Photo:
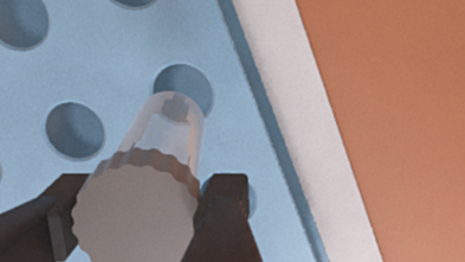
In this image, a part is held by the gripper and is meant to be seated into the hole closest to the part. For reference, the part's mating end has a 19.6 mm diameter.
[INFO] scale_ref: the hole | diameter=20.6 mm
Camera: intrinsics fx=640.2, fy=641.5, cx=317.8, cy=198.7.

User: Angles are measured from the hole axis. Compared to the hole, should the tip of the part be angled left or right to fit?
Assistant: Right.

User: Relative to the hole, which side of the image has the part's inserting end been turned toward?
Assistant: Left

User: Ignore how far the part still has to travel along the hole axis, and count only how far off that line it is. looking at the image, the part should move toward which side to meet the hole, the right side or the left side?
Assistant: the left side
